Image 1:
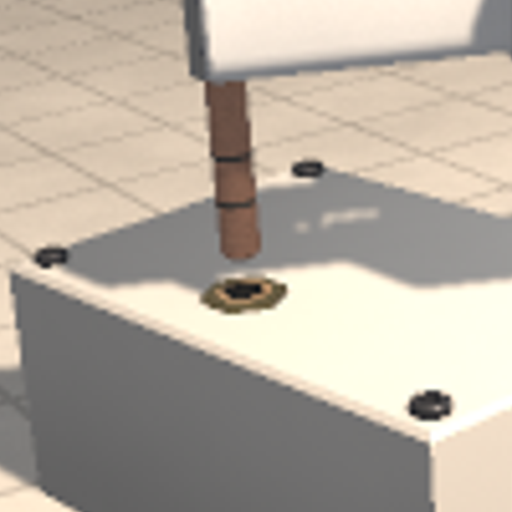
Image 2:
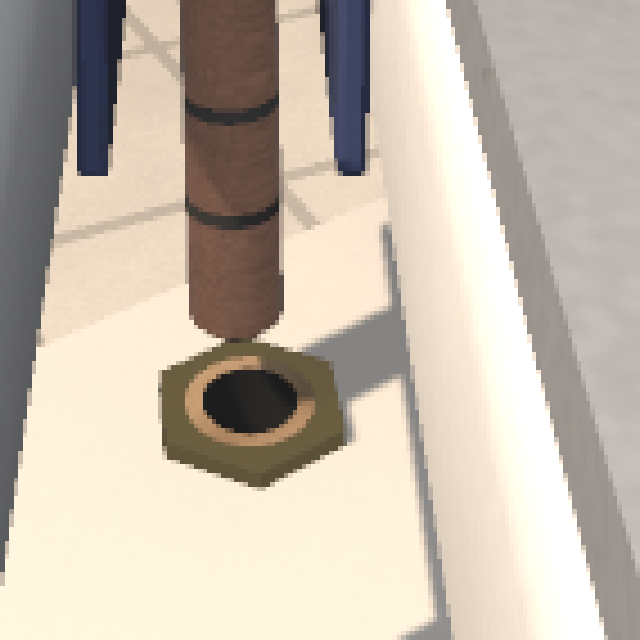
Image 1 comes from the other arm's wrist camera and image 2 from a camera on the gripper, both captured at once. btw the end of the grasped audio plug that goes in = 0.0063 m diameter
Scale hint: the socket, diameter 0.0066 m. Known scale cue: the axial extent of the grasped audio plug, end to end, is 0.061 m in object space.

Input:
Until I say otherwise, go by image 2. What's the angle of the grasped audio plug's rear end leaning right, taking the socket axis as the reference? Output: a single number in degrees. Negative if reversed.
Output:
-1

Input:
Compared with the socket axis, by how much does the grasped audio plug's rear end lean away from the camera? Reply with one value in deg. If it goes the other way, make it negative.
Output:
0
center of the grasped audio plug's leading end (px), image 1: x=241, y=255
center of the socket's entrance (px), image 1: x=244, y=291
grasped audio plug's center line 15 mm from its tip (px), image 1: x=232, y=165
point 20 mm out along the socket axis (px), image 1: x=232, y=171
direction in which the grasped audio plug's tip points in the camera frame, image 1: [0.09, 0.91, 0.40]
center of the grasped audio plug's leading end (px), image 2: x=236, y=320
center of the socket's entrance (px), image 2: x=250, y=400
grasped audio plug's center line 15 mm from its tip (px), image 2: x=231, y=119
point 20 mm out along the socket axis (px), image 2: x=250, y=137
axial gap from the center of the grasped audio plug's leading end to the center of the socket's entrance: 6.3 mm
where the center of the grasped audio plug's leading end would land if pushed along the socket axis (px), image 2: x=236, y=401
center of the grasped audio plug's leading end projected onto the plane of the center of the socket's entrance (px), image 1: x=245, y=293

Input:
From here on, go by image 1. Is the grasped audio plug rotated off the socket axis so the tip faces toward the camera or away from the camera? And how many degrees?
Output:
1 deg away
